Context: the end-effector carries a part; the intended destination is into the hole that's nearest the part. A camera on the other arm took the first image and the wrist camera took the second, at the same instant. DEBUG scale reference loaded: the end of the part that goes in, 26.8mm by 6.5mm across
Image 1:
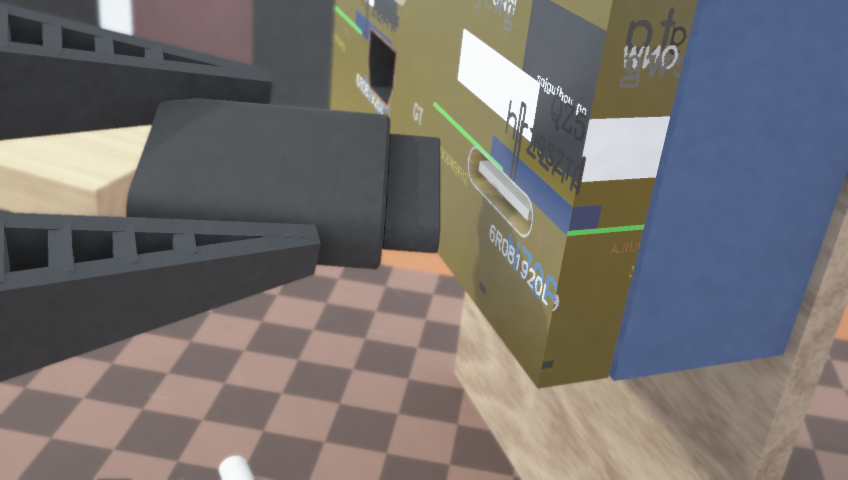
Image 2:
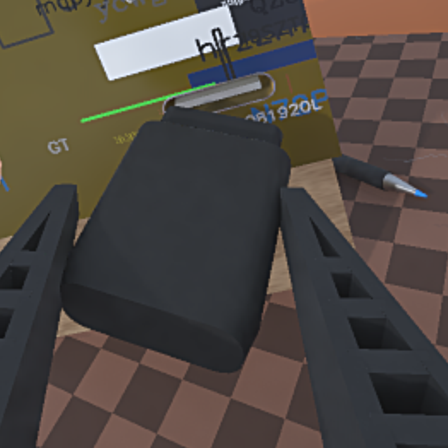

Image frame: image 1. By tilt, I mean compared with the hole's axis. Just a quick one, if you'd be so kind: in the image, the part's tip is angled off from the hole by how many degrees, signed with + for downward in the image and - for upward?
+8.2°

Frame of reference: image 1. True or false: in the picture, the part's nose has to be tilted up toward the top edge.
True

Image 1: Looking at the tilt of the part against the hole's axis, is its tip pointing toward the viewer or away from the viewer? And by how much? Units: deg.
17.0° toward

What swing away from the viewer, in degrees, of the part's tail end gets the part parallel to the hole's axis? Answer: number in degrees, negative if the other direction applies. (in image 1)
-17.0

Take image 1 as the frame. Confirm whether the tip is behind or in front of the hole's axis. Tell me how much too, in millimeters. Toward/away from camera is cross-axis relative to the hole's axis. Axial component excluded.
0.1 mm in front

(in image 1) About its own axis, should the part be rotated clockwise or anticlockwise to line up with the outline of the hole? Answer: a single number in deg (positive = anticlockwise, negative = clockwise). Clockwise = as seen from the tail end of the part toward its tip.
17.8
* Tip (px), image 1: (438, 193)
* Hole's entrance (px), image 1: (498, 189)
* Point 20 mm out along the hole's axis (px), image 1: (393, 196)
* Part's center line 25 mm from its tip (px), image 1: (295, 181)
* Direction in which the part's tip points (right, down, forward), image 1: [0.99, 0.08, 0.07]
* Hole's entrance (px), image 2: (218, 98)
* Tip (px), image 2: (222, 124)
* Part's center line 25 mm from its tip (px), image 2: (191, 206)
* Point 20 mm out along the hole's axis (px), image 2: (225, 147)
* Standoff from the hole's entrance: 11.7 mm
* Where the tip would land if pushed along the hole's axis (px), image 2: (218, 97)
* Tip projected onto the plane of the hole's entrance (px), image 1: (498, 189)
